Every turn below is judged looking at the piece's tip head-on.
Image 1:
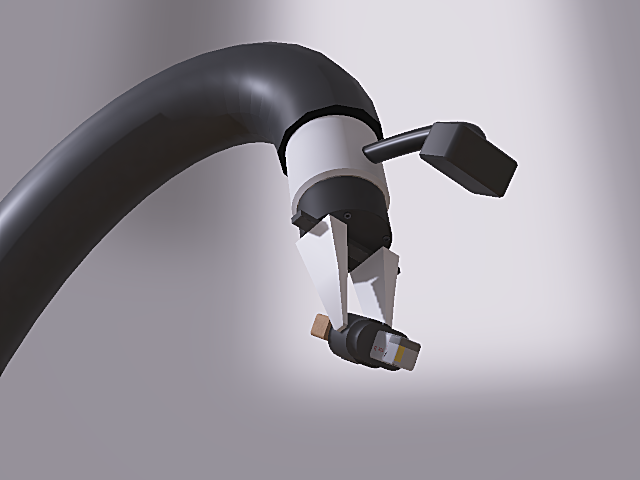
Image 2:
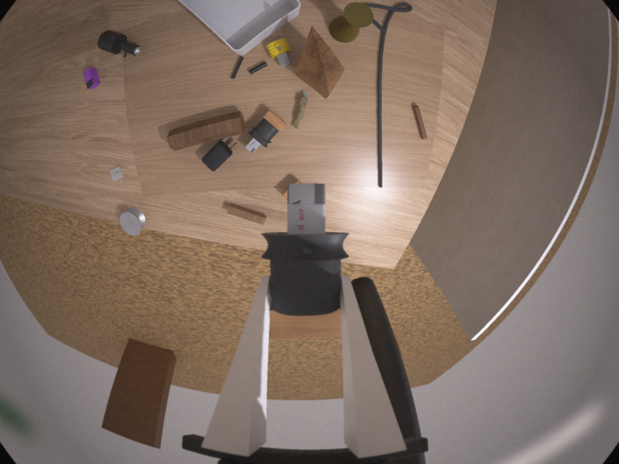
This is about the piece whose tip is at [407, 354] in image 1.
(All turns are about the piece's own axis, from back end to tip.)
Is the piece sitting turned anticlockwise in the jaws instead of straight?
Yes
